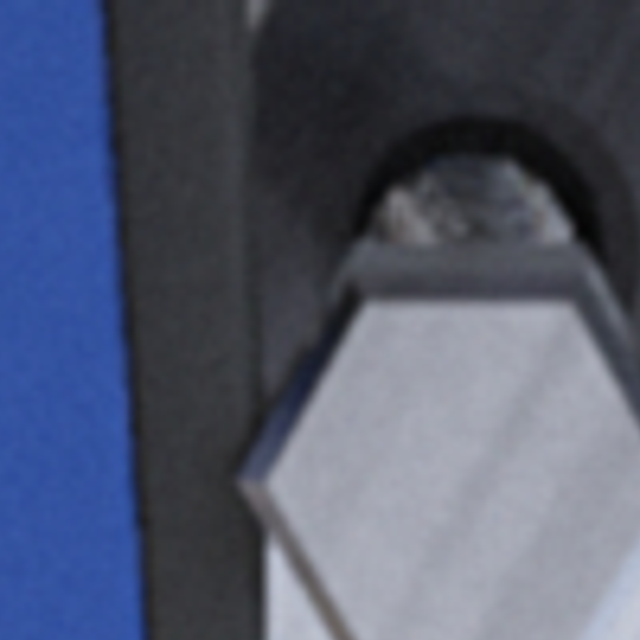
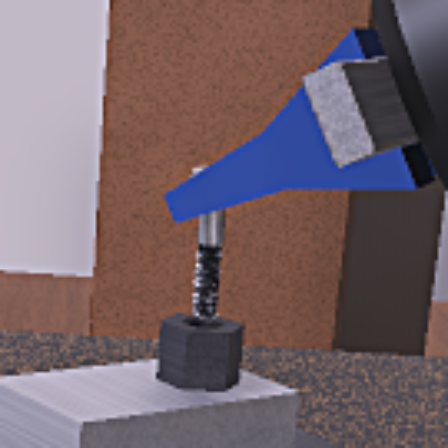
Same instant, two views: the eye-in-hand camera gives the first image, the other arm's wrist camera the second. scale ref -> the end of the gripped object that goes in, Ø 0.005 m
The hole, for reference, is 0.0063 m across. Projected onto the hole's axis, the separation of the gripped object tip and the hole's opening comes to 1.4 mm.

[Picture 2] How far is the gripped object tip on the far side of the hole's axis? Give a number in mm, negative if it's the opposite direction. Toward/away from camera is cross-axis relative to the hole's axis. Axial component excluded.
0
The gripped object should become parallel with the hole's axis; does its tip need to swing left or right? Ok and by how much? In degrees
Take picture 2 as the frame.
Left, 0.1 deg
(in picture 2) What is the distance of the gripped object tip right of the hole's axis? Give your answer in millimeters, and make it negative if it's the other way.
0
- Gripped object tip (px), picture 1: x=468, y=260
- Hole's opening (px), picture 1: x=476, y=254
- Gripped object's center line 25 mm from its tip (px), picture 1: x=468, y=459
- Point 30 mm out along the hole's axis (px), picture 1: x=472, y=499
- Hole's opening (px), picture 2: x=203, y=322
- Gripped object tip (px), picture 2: x=204, y=315
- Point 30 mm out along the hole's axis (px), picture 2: x=216, y=163
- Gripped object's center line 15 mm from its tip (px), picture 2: x=210, y=237
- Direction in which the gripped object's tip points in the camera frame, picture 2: [-0.09, 0.94, 0.34]
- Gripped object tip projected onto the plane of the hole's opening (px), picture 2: x=203, y=322
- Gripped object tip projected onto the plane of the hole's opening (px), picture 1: x=468, y=251
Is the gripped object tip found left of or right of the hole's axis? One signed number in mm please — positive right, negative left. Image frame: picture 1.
0
